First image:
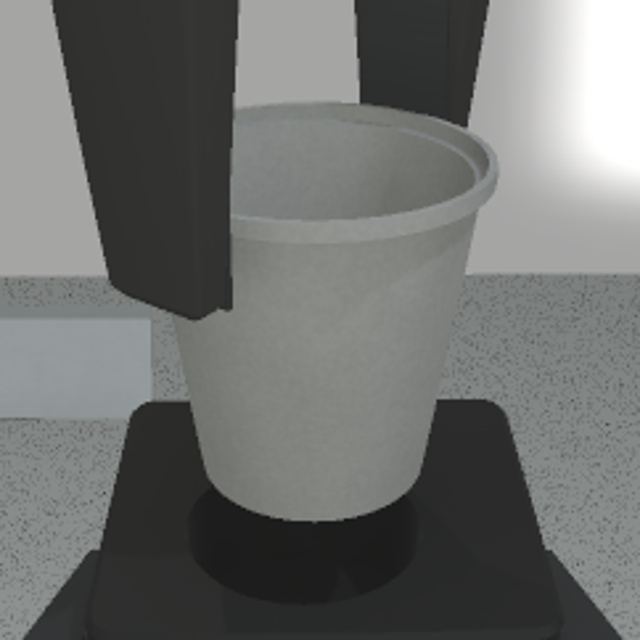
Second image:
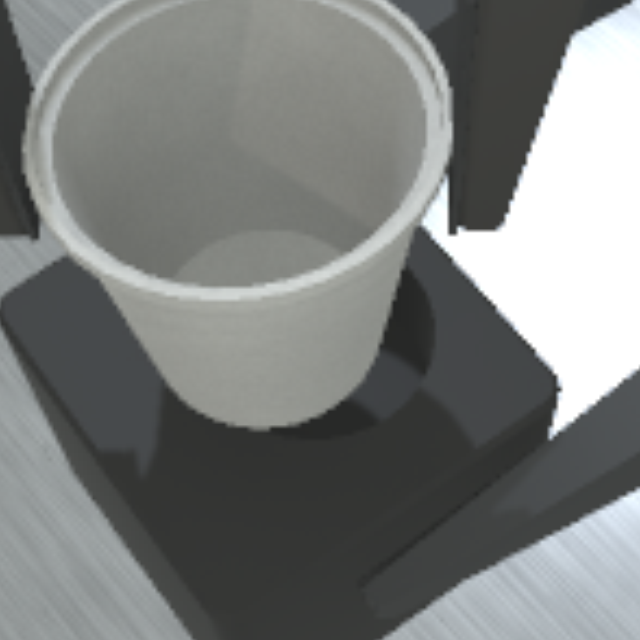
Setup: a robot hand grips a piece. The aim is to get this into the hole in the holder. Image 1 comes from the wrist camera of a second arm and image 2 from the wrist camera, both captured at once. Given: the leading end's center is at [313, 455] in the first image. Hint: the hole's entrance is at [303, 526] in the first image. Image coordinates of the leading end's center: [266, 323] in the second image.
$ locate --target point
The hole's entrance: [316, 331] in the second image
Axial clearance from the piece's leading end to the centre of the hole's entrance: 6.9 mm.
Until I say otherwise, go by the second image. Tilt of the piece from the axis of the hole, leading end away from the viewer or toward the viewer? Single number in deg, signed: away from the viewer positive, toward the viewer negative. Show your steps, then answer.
If it were straight, the piece would be seen about 30° from end-on
It's seen about 30° from end-on
Its rear end leans 30 - 30 = 0°
=> 0

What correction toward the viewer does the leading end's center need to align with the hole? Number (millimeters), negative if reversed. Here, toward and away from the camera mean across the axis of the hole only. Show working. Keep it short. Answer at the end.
The second image: leading end at [266, 323], hole at [316, 331]
The first image: leading end at [313, 455], hole at [303, 526]
Let g be the gap along the axis, d the offset away from the second image's camera, and s the offset to the right in the second image
s ≈ -6.1 mm
In the second image it looks 1.5 mm out along the axis: 0.49 g + 0.87 d + 0.03 s = 1.5
In the first image it looks 9.3 mm out along the axis: 0.79 g - 0.3 d - 0.53 s = 9.3
Solving: g = 6.9 mm, d = -2.0 mm
=> -2.0

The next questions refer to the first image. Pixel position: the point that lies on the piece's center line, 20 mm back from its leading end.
[313, 318]

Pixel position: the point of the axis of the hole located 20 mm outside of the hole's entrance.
[303, 394]

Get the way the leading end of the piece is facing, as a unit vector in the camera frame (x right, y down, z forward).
[0.00, 0.90, 0.43]

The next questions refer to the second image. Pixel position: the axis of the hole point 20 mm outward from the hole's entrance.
[309, 246]

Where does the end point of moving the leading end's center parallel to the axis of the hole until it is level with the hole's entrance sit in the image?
[269, 350]

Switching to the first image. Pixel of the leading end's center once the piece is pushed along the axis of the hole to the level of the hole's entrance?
[312, 498]

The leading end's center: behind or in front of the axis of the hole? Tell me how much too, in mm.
6.3 mm behind
